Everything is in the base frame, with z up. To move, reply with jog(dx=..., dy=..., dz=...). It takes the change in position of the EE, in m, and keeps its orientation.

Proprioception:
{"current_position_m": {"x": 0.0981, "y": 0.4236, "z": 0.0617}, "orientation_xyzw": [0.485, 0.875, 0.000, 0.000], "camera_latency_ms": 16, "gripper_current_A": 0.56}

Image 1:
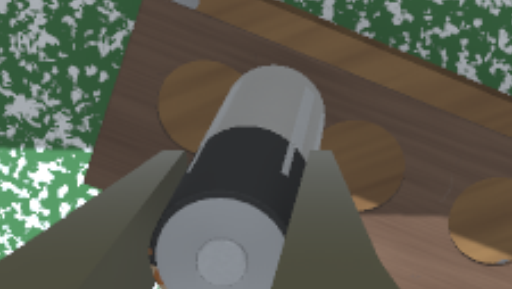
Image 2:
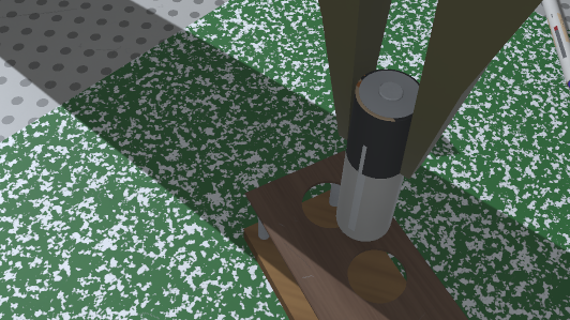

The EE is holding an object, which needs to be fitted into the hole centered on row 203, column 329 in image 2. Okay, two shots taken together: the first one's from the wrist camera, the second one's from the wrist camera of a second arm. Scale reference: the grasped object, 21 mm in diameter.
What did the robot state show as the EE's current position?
{"x": 0.0981, "y": 0.4236, "z": 0.0617}
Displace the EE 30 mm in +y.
jog(dx=0.0000, dy=0.0300, dz=0.0000)
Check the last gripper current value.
0.56 A
